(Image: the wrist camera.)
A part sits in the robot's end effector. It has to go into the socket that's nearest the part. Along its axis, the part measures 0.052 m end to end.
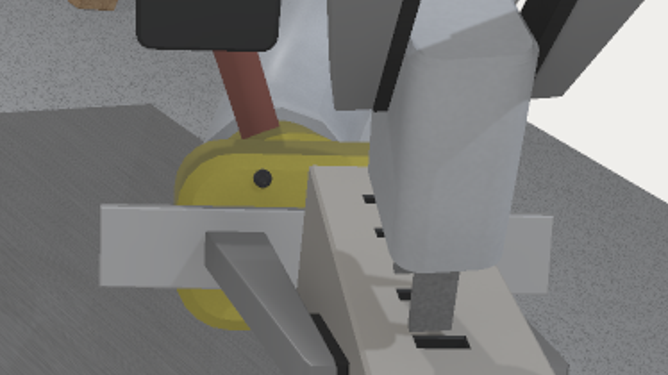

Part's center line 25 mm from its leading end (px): (435, 175)
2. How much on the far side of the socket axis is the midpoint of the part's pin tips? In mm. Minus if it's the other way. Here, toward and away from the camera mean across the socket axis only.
1
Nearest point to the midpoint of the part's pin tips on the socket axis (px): (433, 306)
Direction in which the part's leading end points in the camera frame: [0.06, 0.78, 0.63]
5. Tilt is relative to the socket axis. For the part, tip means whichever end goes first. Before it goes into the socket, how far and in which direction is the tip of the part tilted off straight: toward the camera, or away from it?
12° away from the camera
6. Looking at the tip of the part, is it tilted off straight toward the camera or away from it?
Away
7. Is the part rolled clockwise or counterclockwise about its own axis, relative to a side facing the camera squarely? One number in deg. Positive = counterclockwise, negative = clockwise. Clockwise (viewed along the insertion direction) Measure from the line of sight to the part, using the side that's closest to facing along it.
16
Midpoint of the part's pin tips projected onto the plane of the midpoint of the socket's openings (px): (419, 310)
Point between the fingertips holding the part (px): (442, 86)
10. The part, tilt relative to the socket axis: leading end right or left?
Right
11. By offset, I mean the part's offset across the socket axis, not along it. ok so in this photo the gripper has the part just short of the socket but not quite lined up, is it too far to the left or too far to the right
too far to the left
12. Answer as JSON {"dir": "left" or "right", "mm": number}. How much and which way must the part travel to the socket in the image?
{"dir": "right", "mm": 2}
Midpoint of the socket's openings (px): (431, 317)
